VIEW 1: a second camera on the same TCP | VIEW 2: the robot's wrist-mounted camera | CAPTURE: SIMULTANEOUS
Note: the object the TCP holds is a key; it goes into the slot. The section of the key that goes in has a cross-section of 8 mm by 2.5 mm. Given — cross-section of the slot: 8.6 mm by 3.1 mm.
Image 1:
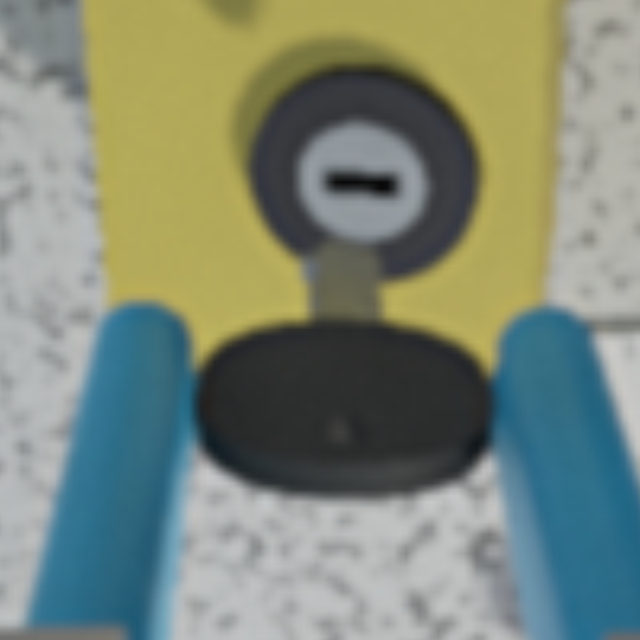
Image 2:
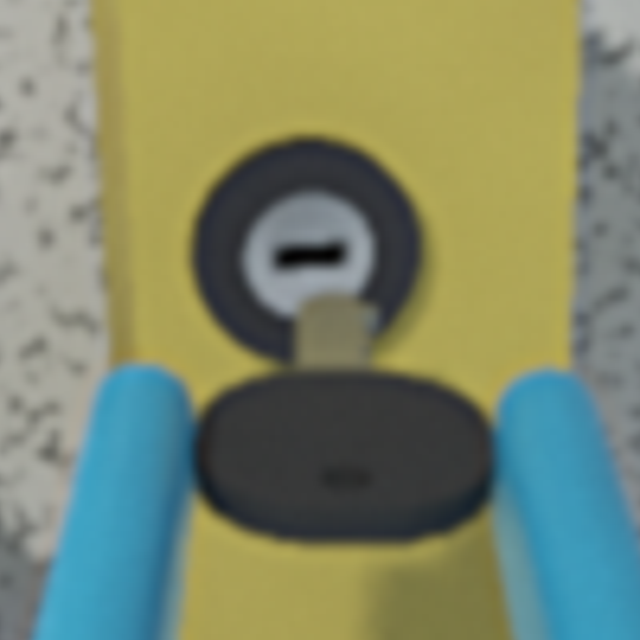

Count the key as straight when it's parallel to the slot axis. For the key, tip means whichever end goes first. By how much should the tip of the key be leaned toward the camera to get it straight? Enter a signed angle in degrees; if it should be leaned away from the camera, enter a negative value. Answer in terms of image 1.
8°
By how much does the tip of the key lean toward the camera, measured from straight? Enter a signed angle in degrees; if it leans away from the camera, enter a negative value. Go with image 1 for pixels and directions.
-8°
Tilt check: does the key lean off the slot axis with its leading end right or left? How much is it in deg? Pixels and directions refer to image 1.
9° left
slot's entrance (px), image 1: (361, 183)
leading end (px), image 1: (337, 251)
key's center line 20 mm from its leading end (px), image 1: (341, 340)
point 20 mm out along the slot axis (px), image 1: (328, 272)
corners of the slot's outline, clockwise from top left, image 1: (323, 167), (400, 173), (400, 198), (323, 192)
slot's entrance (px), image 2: (309, 256)
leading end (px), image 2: (338, 300)
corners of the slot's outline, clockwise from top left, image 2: (270, 245), (347, 239), (347, 266), (271, 272)
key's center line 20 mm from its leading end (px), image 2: (341, 389)
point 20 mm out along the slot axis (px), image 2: (349, 315)
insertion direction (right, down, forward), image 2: [-0.20, -0.29, 0.93]
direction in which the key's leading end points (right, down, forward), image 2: [-0.01, -0.38, 0.92]
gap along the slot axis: 15.5 mm
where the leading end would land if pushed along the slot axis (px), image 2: (308, 255)
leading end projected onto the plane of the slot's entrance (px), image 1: (363, 183)
